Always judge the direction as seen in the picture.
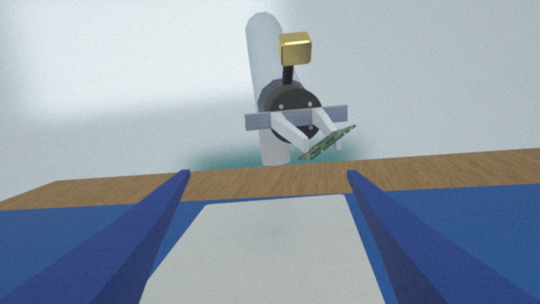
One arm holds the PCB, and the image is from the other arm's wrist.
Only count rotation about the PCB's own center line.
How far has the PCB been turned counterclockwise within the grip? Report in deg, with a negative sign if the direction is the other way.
31

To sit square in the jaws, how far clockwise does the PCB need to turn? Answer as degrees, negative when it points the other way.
31
